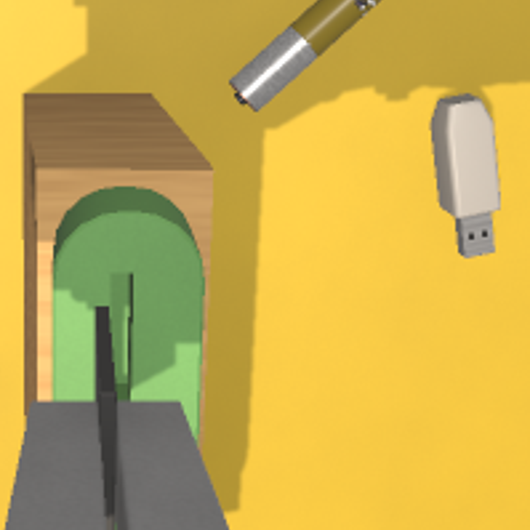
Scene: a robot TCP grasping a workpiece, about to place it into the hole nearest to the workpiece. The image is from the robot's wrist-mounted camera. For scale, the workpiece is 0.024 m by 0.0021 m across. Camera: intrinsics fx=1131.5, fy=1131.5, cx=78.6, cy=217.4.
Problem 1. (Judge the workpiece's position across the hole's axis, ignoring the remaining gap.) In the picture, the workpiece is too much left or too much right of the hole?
Too much left
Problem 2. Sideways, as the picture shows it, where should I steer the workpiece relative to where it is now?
Further right
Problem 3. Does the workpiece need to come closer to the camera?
No.
